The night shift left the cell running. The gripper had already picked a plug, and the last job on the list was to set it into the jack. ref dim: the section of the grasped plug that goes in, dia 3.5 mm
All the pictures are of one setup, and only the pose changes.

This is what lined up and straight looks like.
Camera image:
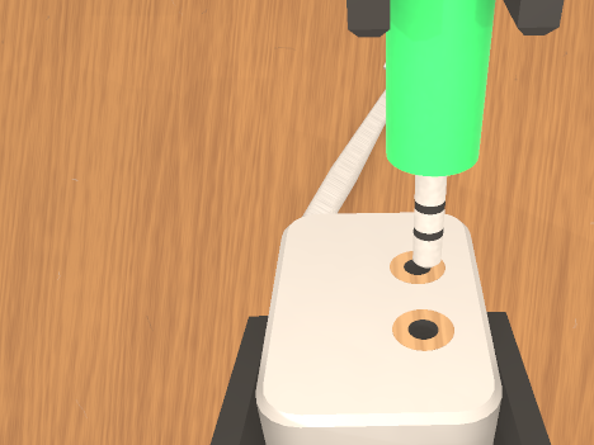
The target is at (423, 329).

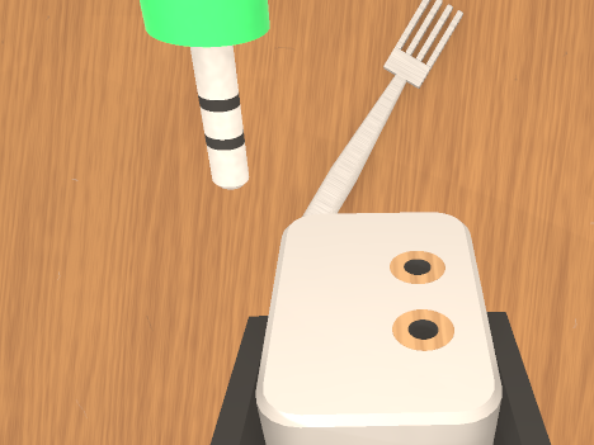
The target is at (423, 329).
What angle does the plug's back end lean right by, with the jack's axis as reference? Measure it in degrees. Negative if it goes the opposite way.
2.8
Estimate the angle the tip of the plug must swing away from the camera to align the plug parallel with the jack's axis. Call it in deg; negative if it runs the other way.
-0.3
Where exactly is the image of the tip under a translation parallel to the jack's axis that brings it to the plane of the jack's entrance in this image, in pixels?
(268, 368)

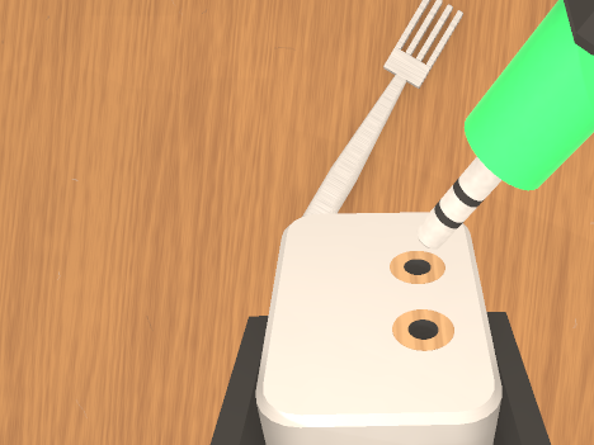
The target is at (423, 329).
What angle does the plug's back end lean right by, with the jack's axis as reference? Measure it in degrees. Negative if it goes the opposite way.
31.3
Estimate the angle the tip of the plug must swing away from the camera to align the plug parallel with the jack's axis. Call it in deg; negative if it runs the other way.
-8.9
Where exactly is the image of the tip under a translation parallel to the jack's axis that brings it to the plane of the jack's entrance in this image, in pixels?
(421, 340)

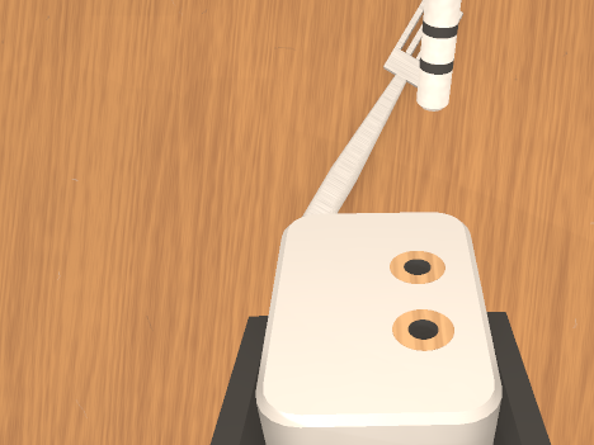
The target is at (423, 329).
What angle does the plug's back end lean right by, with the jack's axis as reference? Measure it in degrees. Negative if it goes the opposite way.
3.1
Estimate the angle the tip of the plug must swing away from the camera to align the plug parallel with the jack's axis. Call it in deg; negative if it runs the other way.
-5.0
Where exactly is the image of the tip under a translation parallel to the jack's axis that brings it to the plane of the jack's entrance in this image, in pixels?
(422, 304)

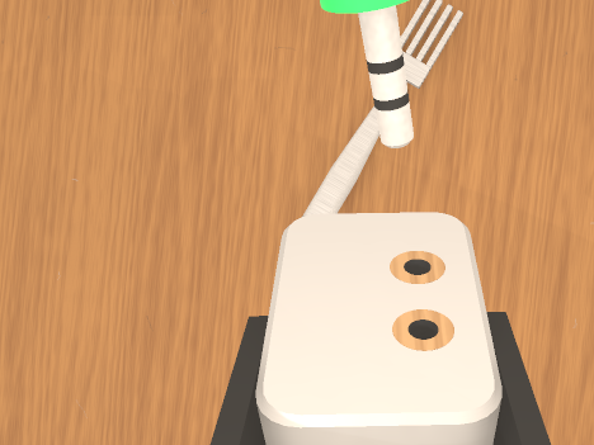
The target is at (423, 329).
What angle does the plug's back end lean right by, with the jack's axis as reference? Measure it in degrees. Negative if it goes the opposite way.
-9.2
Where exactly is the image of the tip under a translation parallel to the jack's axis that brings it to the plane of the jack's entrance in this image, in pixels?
(396, 329)

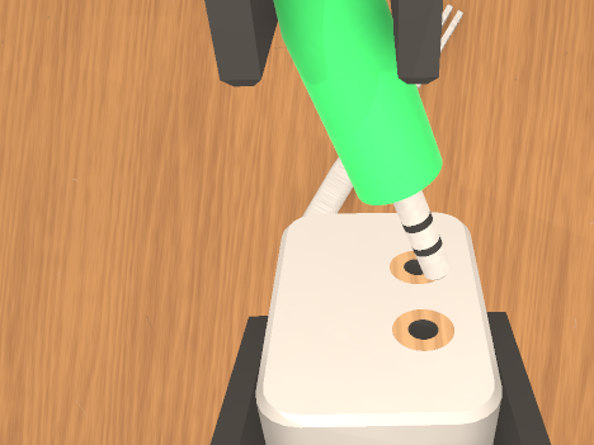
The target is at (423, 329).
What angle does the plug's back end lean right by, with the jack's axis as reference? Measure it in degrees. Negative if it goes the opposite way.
-21.1
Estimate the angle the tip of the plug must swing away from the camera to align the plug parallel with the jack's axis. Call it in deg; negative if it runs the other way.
-2.9
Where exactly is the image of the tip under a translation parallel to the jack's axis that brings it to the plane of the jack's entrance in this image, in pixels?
(434, 333)

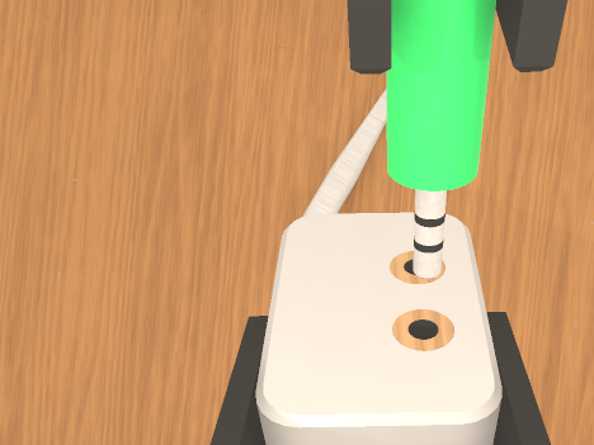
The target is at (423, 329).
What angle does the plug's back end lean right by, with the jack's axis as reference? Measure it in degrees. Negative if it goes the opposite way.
0.0
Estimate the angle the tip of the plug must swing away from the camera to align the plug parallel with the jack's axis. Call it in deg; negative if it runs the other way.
0.0
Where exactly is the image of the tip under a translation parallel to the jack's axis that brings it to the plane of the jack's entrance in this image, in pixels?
(423, 330)

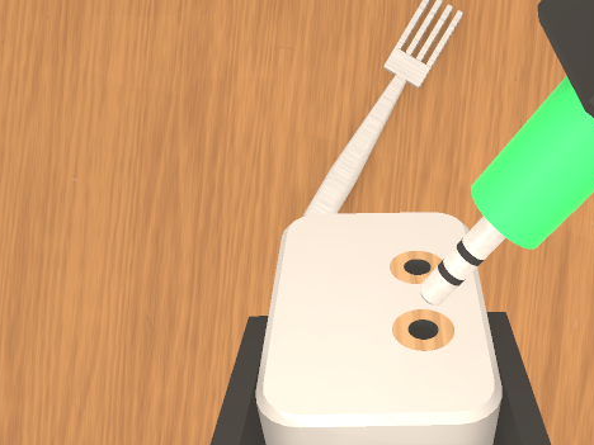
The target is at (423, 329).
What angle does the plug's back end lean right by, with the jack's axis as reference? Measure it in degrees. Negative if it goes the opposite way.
34.6
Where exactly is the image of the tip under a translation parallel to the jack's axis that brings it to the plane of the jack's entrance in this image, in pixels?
(425, 345)
